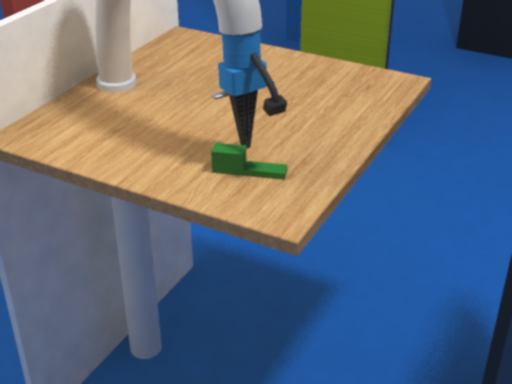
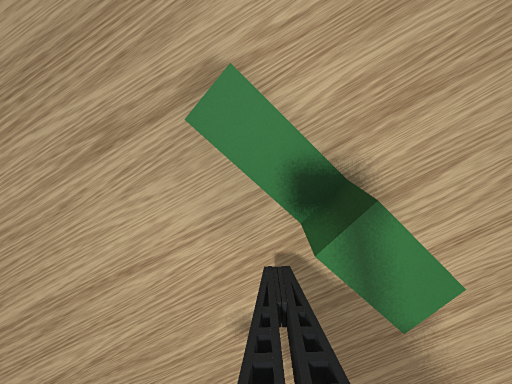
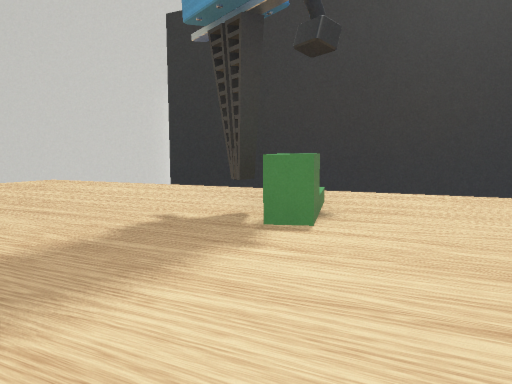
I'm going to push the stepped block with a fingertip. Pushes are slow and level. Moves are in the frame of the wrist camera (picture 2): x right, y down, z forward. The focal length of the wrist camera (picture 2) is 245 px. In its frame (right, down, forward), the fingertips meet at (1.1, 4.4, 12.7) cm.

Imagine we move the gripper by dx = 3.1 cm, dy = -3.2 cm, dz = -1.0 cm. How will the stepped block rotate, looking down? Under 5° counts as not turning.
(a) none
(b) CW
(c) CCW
b
